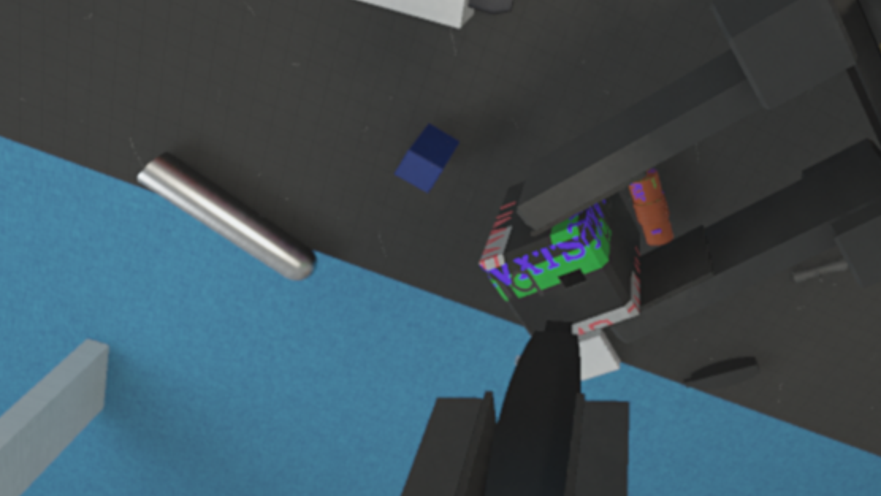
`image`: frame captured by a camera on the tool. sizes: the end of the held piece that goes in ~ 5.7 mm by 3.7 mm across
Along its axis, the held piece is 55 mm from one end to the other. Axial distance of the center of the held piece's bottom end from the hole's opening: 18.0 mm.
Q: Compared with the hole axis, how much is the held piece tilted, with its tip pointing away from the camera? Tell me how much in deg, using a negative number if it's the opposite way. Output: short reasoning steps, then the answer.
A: If it were straight, the held piece would be seen about 42° from end-on
It's seen about 41° from end-on
Its rear end leans 42 - 41 = 1° closer to the camera, so its tip points farther from the camera
Answer: +1
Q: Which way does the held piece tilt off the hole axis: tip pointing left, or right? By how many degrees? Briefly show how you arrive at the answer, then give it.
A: Tip at [559, 327]
30 mm back along its center line: [539, 441]
If it were straight, that would be at [539, 442]
The difference has a component of 0.8 px left
At about 5.73 px/mm, that's 0.8 / 5.73 = 0.1 mm
Its rear end leans asin(0.1 / 30) = 0° that way
Answer: 0°
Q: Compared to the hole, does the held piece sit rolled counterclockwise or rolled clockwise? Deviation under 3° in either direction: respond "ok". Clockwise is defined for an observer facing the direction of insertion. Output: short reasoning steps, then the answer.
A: Across its tip, its midline runs from [546, 326] to [572, 328]
Matched to the hole, that would run from [548, 331] to [571, 323]
So it's rolled about 29° clockwise
Answer: Clockwise
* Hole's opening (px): [572, 278]
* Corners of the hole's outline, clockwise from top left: [557, 276], [580, 268], [587, 281], [565, 289]
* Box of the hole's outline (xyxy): [557, 268, 587, 289]
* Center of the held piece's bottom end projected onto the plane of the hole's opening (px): [568, 277]
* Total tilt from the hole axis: 0°
